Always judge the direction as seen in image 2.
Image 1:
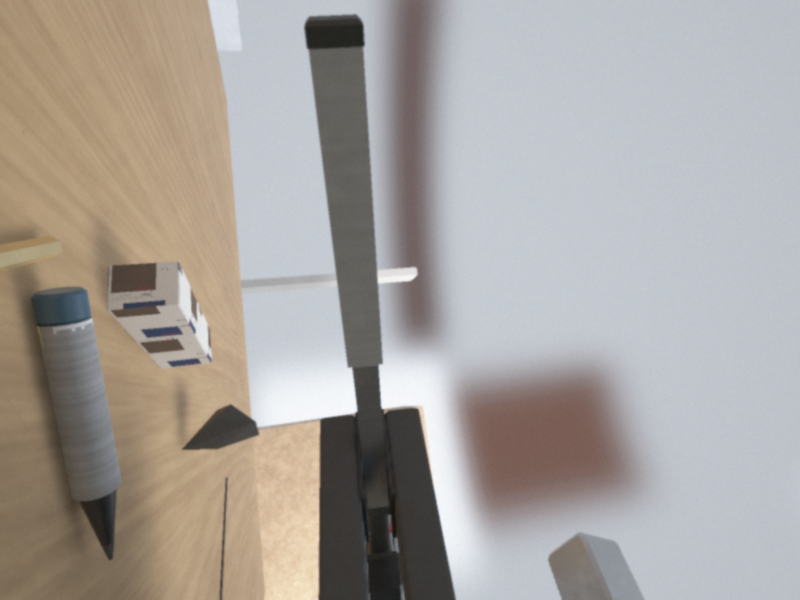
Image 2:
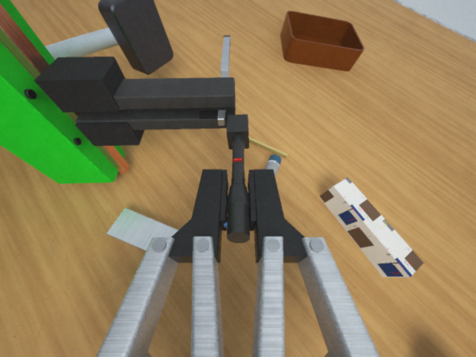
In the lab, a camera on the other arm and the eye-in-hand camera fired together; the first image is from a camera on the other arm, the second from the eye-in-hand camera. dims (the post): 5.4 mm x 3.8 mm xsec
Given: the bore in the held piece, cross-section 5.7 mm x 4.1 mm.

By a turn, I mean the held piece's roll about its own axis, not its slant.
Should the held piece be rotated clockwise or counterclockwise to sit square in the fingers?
Clockwise
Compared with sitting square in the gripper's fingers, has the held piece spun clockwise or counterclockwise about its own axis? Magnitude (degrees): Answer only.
Counterclockwise, 4°
